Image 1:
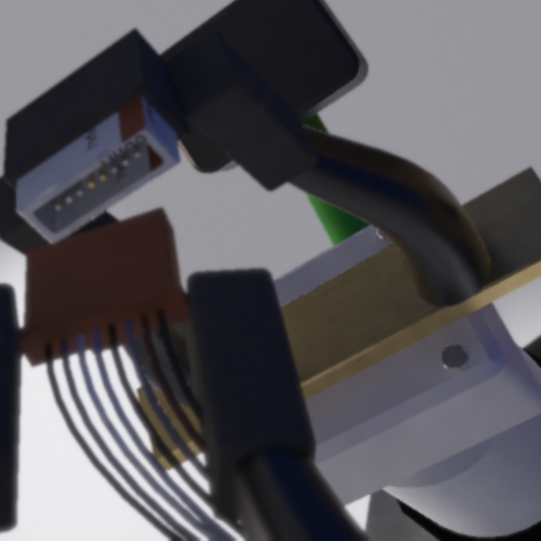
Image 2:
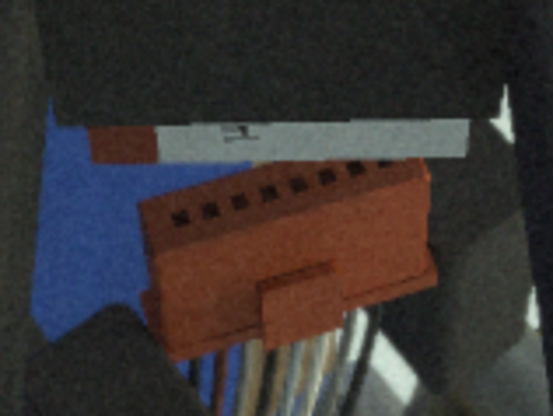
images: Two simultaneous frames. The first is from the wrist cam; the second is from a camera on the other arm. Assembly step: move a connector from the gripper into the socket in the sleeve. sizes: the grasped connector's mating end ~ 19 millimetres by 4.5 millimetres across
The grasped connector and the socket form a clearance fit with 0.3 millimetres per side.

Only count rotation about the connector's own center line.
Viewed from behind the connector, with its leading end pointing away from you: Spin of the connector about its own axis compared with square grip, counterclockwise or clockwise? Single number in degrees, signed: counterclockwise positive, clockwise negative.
20
